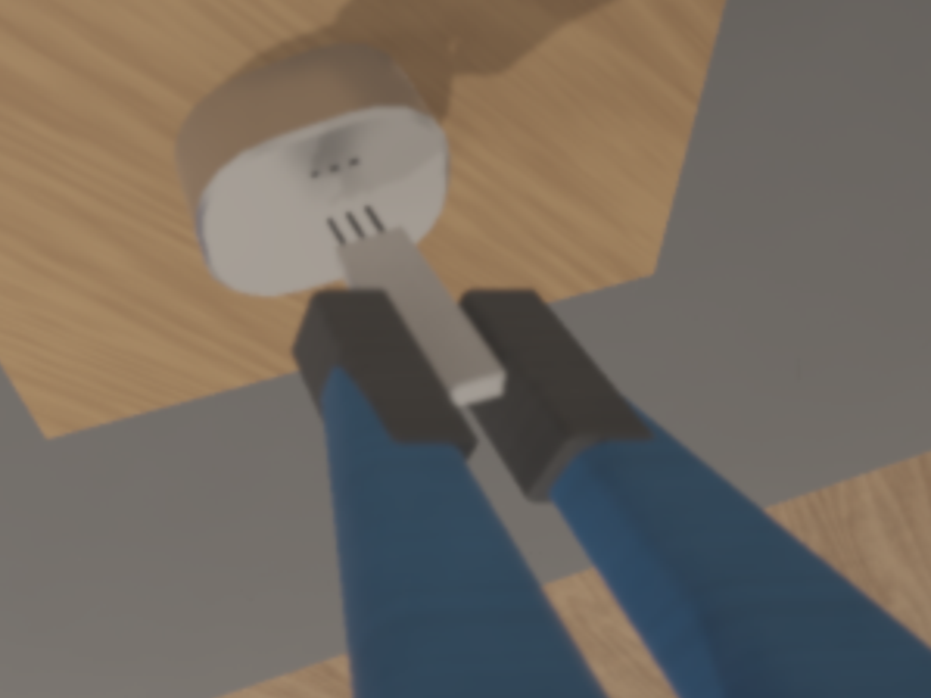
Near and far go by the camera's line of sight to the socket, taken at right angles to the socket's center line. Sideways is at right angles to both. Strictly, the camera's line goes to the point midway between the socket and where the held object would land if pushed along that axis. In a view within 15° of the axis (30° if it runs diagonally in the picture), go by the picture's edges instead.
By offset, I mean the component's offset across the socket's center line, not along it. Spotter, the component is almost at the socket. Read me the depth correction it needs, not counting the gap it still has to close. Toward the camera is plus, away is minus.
+6 mm

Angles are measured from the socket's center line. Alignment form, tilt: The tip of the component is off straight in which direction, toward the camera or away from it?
The tip is off straight by 5° away from the camera.

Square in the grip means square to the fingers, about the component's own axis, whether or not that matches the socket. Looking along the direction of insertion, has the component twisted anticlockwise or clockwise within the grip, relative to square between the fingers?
anticlockwise

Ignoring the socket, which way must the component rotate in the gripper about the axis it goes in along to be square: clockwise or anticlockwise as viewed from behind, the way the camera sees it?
clockwise

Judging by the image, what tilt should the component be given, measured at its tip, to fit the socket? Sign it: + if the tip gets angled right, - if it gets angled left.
4°

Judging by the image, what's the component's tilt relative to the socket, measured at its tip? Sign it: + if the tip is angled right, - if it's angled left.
-4°
